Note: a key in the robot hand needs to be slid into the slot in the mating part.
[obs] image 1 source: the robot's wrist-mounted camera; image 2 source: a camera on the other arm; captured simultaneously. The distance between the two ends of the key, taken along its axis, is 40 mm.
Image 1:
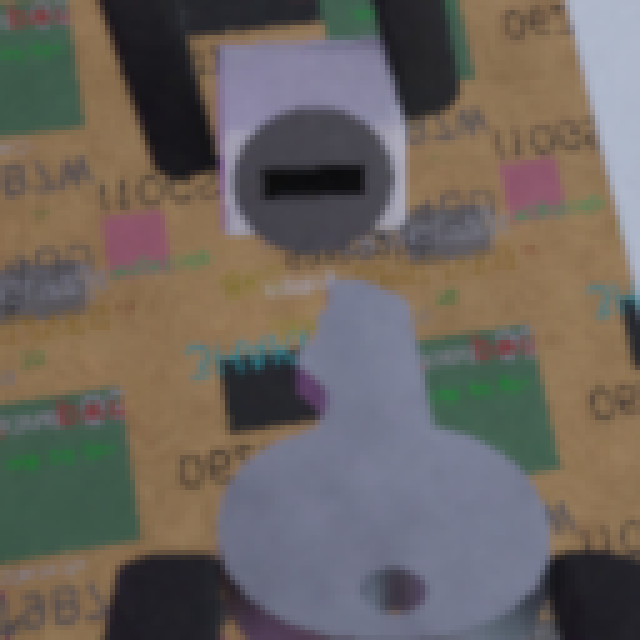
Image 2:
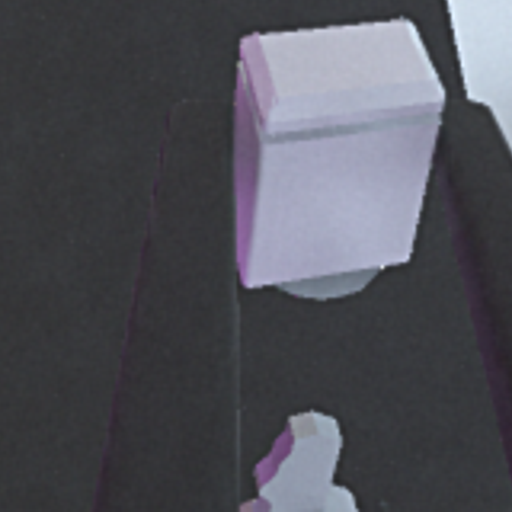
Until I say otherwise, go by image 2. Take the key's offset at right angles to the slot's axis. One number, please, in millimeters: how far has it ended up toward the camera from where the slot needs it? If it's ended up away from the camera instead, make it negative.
+2.7 mm
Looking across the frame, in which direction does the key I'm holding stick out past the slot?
To the right.
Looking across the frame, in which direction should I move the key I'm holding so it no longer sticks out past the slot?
To the left.
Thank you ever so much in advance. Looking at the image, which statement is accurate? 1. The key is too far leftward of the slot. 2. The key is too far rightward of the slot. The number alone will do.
2
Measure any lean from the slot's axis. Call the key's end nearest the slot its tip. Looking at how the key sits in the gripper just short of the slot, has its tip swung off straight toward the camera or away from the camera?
Its tip has swung 4° toward the camera.
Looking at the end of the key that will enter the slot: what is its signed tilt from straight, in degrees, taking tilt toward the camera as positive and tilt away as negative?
4°
